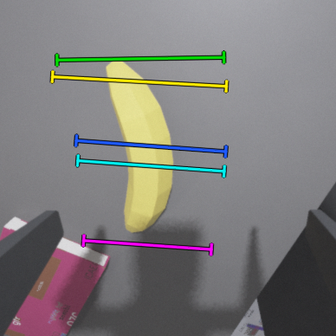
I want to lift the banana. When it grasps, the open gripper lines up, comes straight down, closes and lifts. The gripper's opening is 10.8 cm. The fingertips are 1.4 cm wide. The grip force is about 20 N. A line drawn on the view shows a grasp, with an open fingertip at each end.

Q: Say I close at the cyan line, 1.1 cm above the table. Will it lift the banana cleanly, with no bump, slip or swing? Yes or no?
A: Yes
